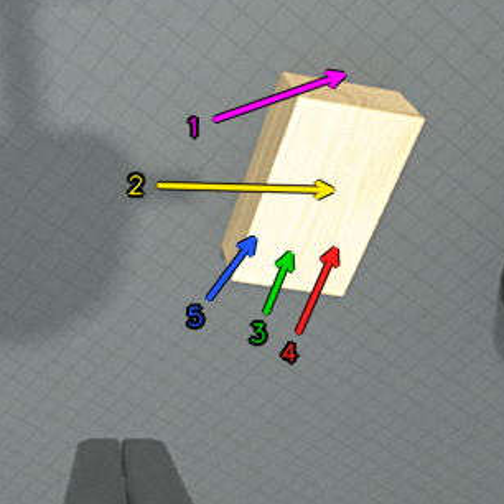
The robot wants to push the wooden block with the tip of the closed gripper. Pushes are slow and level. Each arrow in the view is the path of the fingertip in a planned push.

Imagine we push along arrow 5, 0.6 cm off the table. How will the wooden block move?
It slides along with almost no turn.
